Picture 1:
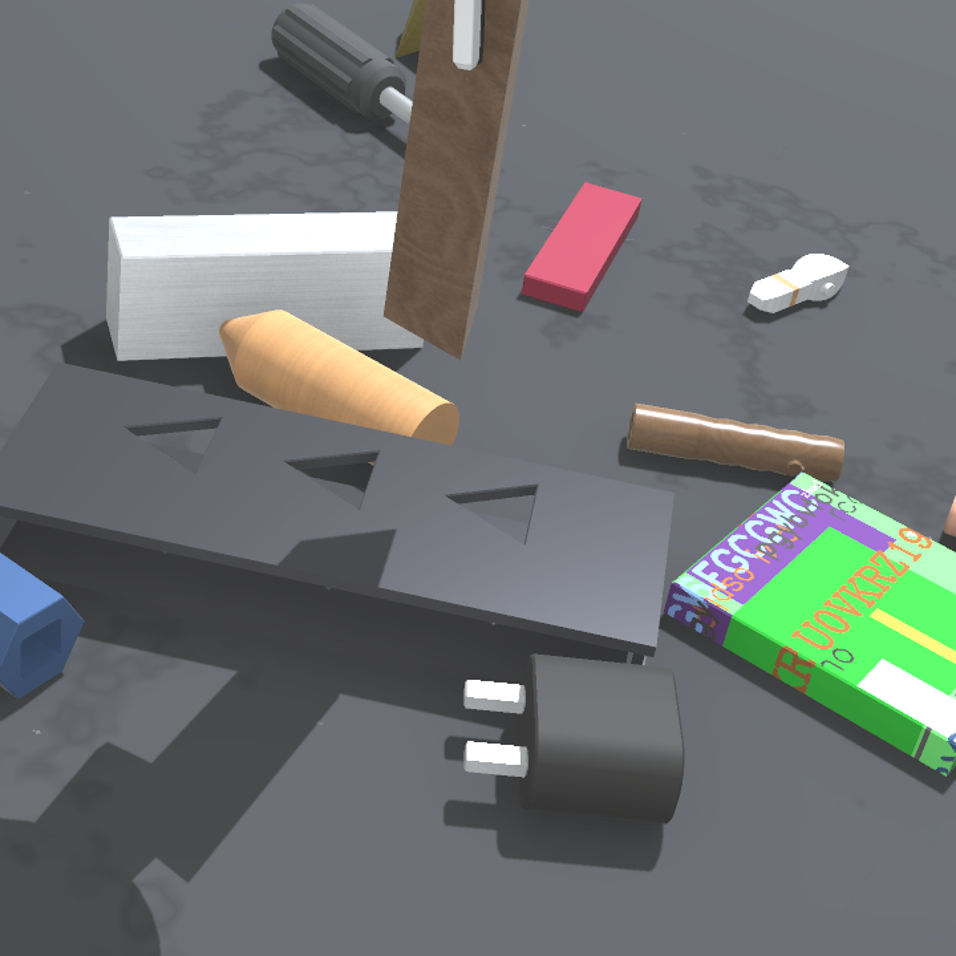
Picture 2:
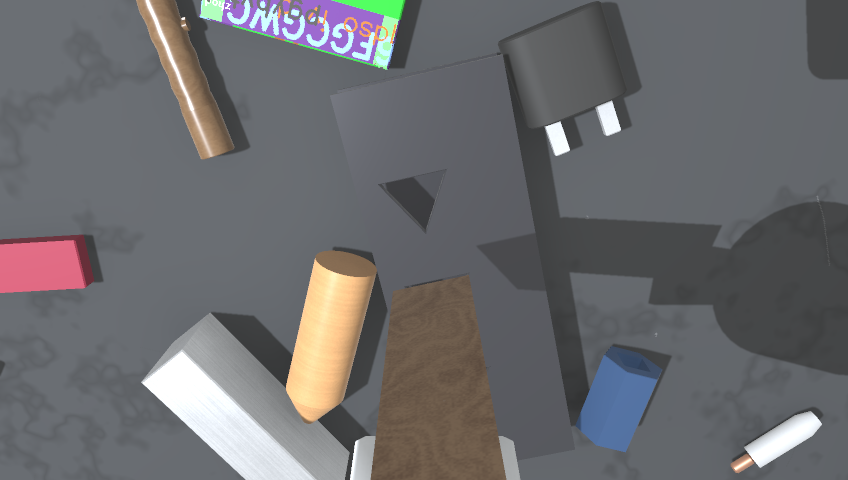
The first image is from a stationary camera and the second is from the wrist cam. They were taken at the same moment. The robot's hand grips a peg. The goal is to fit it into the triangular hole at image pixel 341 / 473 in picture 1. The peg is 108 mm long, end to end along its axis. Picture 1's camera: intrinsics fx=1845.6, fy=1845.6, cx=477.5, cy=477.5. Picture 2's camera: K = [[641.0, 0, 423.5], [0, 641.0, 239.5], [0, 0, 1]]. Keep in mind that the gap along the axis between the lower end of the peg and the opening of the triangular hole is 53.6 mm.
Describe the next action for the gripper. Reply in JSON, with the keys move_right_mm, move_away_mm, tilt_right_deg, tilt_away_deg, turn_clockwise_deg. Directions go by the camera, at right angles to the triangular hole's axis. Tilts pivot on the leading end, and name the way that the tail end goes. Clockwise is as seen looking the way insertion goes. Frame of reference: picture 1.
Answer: {"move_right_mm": -20.7, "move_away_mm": 3.7, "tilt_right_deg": 0, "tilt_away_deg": 0, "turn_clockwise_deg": 0}

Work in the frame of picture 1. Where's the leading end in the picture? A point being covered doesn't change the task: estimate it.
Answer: (440, 328)

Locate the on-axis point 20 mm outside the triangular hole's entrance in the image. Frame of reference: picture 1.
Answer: (348, 414)

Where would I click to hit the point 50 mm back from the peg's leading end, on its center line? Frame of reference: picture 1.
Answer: (467, 155)

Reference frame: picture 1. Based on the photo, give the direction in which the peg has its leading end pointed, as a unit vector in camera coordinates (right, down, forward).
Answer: [-0.15, 0.79, 0.59]

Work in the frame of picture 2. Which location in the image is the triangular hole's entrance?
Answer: (441, 297)

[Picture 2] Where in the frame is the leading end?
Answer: (435, 303)

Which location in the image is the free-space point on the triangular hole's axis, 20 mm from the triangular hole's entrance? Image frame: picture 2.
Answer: (442, 316)

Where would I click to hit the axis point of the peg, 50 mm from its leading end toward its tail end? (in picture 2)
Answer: (438, 379)

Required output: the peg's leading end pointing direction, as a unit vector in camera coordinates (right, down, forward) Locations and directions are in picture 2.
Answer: [0.00, -0.31, 0.95]

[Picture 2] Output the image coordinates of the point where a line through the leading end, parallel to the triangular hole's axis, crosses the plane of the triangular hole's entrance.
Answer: (433, 251)

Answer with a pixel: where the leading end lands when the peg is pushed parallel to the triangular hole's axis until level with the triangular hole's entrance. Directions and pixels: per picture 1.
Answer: (414, 491)
